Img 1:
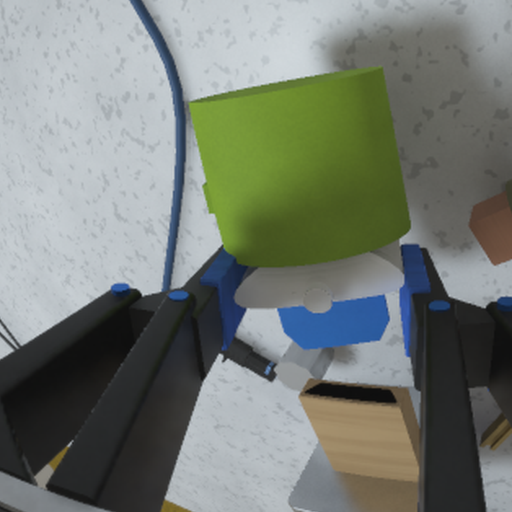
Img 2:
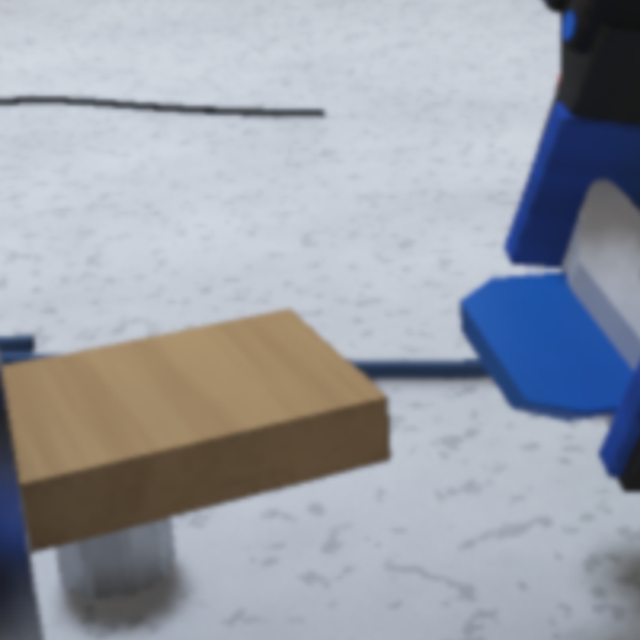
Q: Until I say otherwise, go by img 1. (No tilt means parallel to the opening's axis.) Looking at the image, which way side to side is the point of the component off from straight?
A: Left
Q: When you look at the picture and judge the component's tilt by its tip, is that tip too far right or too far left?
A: The tip is too far left.
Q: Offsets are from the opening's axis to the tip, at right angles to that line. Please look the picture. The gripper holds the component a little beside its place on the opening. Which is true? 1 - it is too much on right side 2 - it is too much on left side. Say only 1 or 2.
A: 1
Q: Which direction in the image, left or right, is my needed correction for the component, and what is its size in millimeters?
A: Left, 3 mm
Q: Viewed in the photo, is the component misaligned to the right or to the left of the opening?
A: Right
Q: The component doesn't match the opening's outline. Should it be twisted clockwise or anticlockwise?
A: clockwise
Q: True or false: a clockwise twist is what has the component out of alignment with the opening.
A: False
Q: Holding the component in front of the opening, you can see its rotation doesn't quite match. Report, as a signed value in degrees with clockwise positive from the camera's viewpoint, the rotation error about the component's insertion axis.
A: -20 degrees
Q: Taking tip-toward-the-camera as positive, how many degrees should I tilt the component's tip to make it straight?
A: -6 degrees
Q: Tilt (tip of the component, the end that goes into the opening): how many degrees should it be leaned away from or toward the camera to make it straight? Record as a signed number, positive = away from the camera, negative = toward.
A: 6°
